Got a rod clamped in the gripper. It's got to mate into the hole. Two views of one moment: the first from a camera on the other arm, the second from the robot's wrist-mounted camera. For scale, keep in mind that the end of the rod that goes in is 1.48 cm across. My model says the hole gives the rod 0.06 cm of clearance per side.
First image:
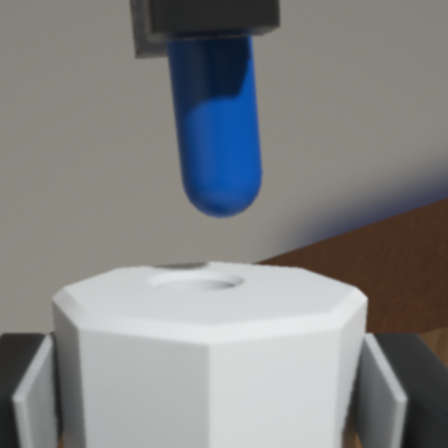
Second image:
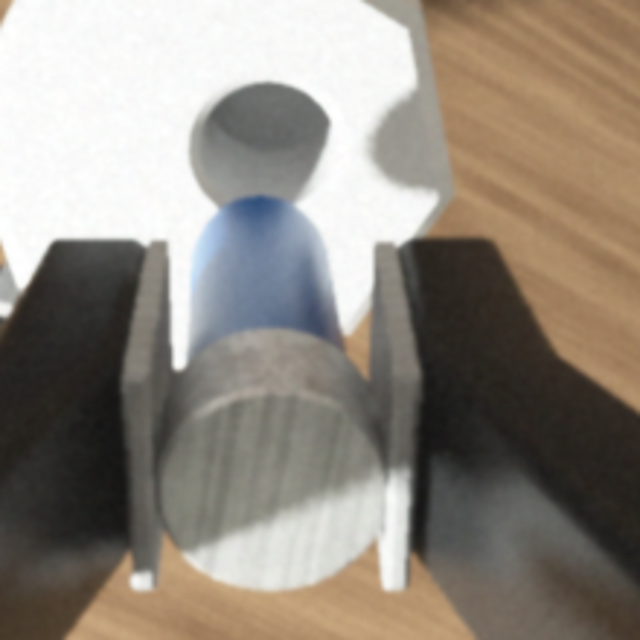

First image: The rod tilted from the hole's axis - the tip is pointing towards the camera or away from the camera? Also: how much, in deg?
1° towards
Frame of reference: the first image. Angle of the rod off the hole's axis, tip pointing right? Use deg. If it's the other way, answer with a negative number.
6
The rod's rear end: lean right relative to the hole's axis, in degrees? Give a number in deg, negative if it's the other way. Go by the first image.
-6
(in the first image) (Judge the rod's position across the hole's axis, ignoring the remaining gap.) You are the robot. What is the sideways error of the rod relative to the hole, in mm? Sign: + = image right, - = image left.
+5.6 mm
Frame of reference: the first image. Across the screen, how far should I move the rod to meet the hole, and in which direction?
5.6 mm to the left
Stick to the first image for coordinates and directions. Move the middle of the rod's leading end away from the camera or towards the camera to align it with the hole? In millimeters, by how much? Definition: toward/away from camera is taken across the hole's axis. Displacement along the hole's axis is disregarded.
0.1 mm away
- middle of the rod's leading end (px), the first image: [225, 217]
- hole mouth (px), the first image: [196, 280]
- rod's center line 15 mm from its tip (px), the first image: [217, 131]
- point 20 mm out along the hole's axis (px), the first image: [195, 171]
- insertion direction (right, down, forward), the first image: [0.00, 0.93, 0.36]
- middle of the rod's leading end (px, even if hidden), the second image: [258, 241]
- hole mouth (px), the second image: [268, 151]
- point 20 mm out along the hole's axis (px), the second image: [268, 228]
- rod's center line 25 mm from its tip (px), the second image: [264, 334]
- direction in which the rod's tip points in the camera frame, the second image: [-0.02, -0.45, 0.89]
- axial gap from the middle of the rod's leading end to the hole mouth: 12.0 mm
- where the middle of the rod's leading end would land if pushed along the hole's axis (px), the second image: [259, 195]
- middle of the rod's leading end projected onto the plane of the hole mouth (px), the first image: [225, 280]
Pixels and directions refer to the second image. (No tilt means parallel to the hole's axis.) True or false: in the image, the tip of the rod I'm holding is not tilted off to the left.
False
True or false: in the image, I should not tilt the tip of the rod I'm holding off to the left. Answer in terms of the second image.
True
